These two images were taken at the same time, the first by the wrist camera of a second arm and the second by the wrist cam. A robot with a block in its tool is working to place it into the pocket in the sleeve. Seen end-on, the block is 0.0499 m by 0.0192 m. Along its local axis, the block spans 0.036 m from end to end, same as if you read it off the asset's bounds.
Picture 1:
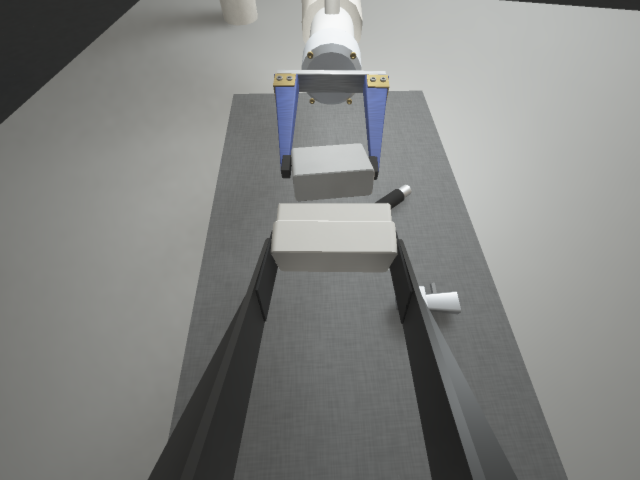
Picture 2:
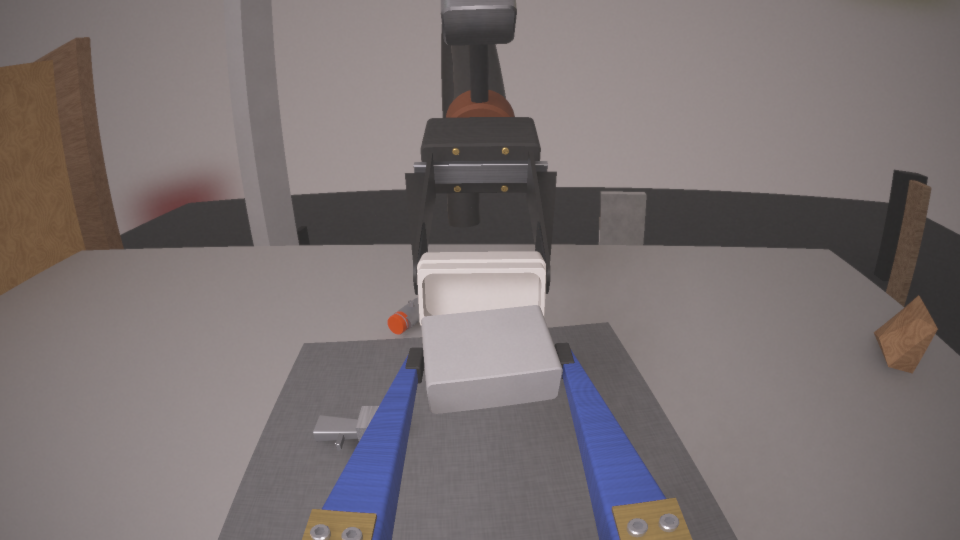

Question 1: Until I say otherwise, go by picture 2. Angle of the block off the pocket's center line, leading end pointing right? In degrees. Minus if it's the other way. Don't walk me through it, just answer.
-8
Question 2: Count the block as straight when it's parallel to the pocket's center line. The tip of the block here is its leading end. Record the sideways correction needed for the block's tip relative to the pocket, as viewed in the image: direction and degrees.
Right, 8°
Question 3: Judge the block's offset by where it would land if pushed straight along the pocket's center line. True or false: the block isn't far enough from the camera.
False
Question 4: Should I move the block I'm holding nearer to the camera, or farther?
I should move it nearer.
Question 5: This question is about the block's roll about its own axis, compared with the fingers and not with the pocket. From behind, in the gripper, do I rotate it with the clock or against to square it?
against
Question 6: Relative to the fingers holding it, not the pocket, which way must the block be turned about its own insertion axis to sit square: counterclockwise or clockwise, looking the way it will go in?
Counterclockwise
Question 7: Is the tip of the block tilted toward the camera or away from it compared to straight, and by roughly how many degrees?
Toward the camera, 22°
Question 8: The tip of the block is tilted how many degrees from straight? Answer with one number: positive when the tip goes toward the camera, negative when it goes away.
+22°
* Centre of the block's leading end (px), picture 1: (334, 186)
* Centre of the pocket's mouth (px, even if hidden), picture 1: (333, 216)
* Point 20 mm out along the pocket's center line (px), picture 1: (333, 186)
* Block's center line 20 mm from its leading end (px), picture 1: (330, 169)
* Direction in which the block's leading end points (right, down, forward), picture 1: [0.12, 0.71, -0.70]
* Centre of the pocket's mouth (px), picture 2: (481, 298)
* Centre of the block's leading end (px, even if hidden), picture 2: (481, 326)
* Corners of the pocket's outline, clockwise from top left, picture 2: (421, 273), (541, 272), (540, 322), (424, 323)
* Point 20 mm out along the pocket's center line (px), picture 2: (481, 313)
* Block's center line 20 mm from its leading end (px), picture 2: (489, 361)
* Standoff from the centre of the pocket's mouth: 23.6 mm
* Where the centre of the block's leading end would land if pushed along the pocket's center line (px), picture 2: (481, 307)
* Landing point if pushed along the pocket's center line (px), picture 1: (334, 219)
